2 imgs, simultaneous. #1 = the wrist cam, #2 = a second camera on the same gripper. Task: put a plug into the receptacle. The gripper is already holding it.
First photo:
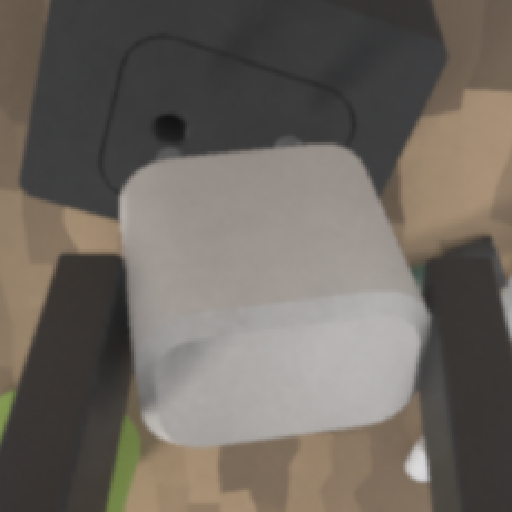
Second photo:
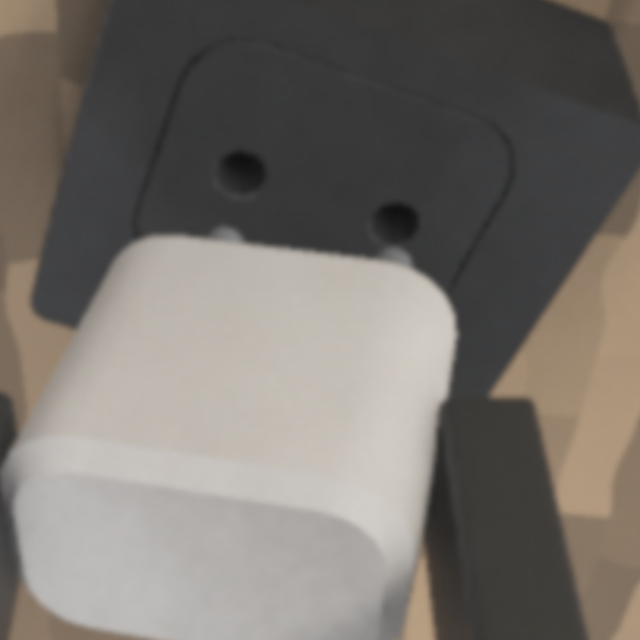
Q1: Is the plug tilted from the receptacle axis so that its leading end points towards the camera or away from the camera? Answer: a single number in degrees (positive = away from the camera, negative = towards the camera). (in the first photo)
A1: -1
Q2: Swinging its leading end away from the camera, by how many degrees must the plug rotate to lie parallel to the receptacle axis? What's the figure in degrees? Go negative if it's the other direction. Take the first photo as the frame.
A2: +1
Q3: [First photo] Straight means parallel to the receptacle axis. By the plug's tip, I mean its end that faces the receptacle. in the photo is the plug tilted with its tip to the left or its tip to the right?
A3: left
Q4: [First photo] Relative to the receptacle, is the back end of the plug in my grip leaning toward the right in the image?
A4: Yes
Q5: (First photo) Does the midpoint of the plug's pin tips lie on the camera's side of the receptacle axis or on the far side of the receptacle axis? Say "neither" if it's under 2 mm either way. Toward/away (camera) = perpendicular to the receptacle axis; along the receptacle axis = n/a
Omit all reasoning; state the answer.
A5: camera's side
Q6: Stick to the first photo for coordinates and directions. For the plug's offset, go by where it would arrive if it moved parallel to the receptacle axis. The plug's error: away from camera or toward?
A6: Toward the camera.
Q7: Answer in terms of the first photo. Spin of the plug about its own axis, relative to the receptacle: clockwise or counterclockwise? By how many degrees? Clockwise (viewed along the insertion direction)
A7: 19° counterclockwise
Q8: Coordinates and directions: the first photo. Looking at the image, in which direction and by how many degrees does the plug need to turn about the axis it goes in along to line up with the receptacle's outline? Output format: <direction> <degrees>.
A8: clockwise 19
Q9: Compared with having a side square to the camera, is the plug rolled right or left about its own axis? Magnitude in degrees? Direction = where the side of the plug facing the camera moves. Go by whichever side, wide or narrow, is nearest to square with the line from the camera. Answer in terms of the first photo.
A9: 10° right
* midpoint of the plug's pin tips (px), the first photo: [228, 152]
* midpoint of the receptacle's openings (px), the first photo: [224, 146]
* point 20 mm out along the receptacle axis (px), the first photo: [217, 214]
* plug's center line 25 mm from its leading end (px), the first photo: [253, 248]
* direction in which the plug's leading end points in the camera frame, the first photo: [-0.17, -0.70, 0.70]
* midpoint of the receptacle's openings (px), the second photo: [319, 200]
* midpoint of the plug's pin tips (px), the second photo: [308, 252]
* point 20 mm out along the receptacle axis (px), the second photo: [320, 307]
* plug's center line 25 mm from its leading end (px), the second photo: [262, 385]
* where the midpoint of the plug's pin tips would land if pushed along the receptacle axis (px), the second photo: [308, 220]
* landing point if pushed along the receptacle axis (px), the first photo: [230, 132]
